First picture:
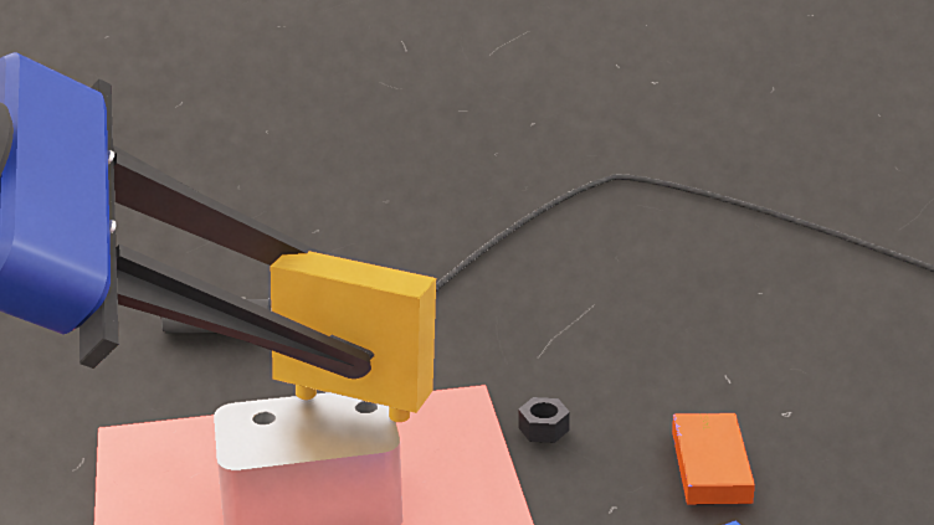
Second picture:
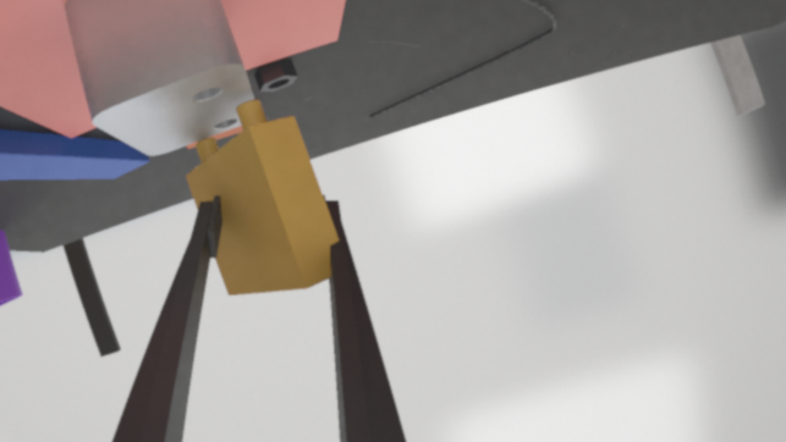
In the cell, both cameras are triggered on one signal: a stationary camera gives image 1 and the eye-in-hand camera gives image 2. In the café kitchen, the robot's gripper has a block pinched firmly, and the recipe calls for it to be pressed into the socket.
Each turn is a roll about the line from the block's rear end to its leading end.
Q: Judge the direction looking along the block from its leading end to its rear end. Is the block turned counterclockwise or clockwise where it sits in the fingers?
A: Counterclockwise
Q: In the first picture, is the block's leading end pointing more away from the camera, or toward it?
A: Away
